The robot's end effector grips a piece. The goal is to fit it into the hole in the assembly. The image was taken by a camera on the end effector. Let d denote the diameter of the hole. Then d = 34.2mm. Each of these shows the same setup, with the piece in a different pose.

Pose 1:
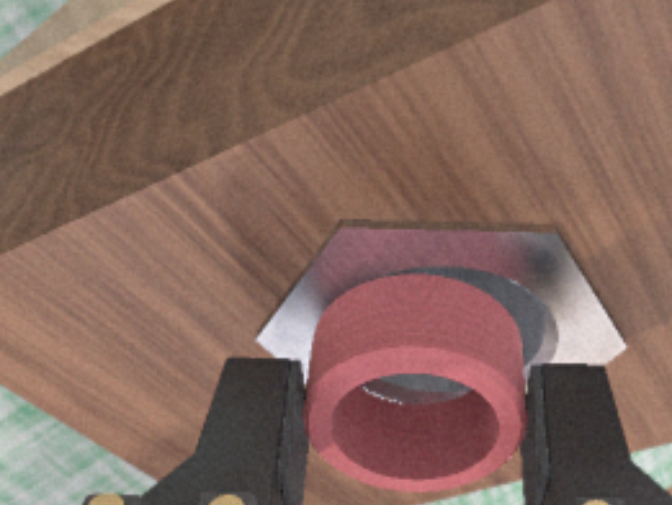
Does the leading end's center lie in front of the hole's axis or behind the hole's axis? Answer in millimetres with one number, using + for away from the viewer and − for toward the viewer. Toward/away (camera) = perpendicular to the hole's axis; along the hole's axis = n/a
-1
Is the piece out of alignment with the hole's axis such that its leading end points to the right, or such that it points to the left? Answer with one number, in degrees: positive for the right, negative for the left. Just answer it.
0.4

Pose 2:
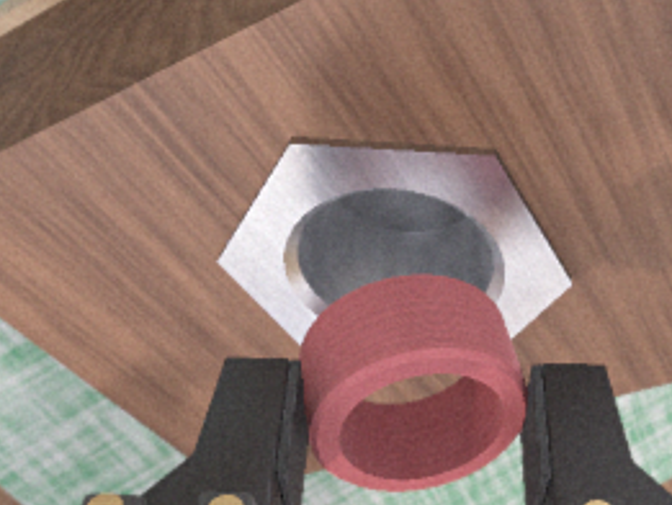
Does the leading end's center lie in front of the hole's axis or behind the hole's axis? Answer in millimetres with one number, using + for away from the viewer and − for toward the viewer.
0
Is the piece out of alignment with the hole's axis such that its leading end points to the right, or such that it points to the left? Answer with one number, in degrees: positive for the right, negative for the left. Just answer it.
-14.3

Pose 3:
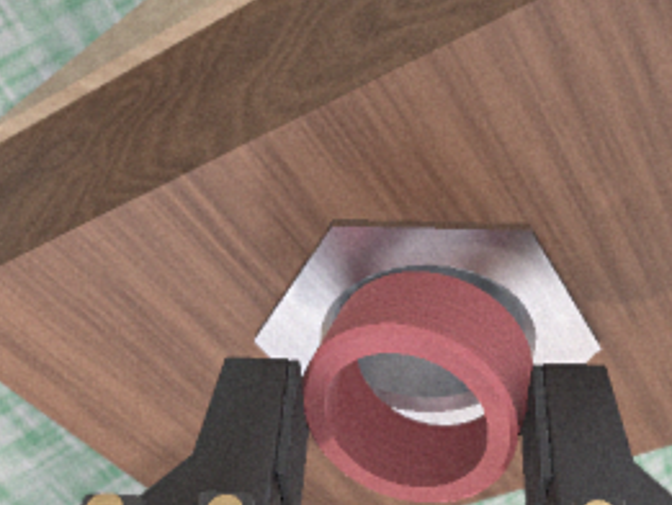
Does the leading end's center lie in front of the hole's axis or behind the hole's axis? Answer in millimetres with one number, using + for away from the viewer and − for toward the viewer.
-7
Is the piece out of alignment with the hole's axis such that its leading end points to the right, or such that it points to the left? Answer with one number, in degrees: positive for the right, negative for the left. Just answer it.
13.8

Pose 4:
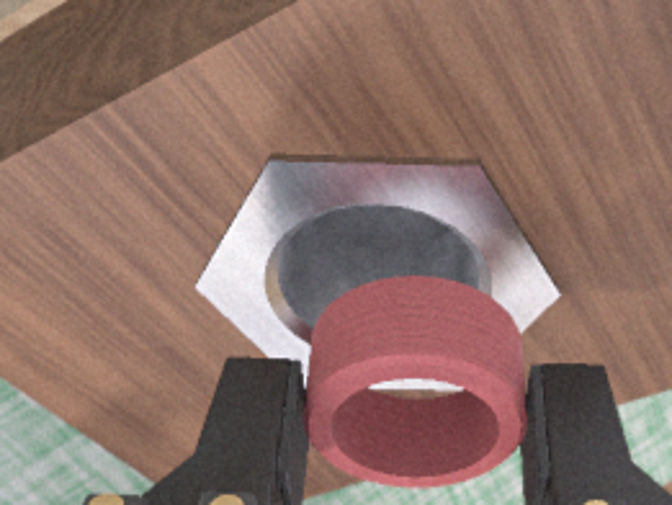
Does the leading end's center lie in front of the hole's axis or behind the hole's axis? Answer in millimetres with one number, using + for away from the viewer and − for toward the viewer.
1
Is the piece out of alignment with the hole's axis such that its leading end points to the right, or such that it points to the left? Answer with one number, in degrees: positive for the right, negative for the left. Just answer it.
0.0

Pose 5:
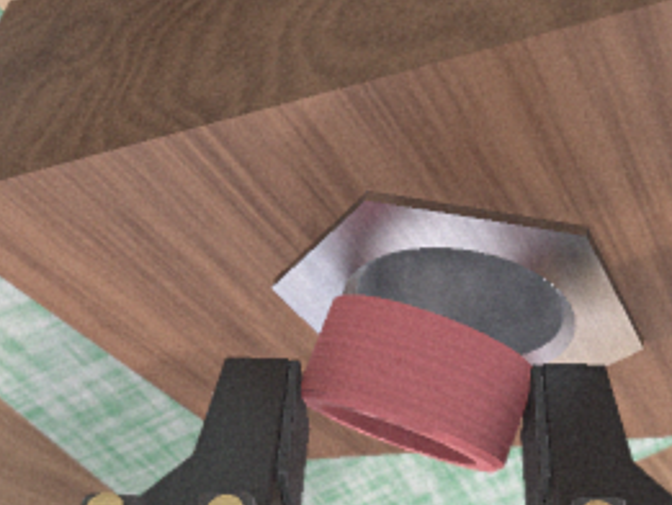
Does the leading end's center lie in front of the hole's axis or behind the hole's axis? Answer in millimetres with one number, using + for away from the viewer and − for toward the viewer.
-3
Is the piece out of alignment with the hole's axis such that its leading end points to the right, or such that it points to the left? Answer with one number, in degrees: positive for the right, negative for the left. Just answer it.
10.7

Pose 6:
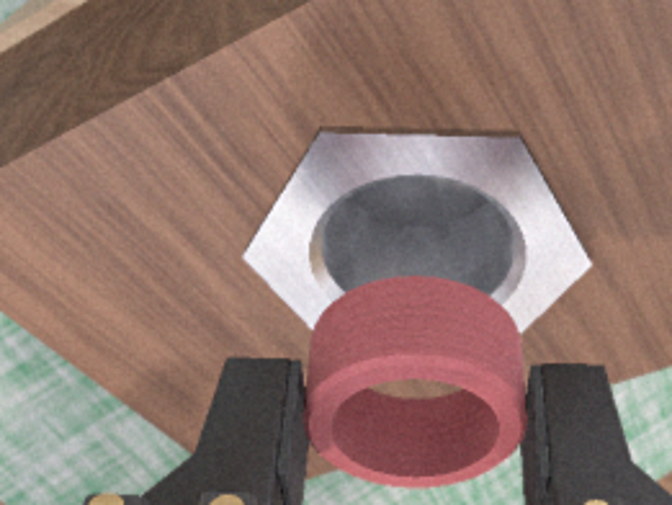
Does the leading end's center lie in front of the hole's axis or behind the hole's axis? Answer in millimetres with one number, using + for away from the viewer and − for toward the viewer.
0
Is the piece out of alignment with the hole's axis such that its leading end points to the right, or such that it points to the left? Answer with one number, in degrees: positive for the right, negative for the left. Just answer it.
-0.3

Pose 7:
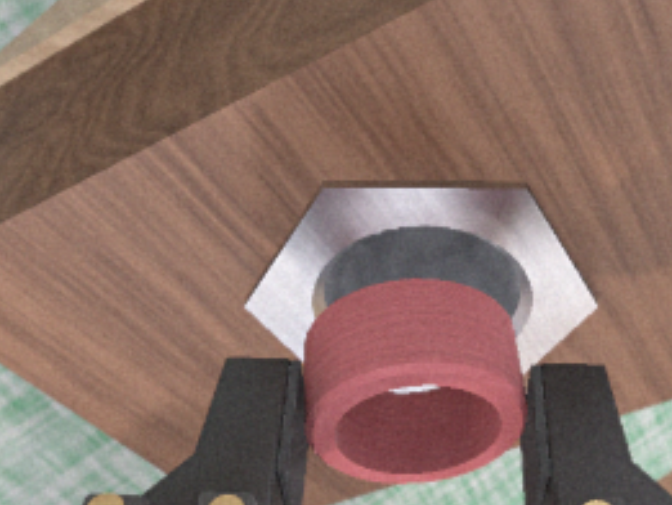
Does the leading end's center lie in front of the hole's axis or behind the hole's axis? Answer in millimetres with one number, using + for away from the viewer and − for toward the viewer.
-5
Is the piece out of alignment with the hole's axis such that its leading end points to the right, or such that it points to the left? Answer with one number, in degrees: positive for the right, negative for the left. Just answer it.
-3.8

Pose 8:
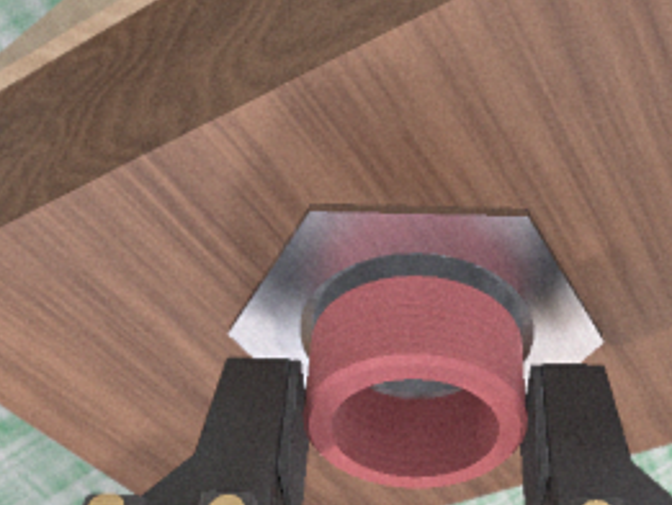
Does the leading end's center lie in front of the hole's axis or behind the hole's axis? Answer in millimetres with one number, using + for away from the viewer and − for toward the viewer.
0
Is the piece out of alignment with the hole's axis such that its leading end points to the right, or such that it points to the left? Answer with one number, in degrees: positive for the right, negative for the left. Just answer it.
0.0
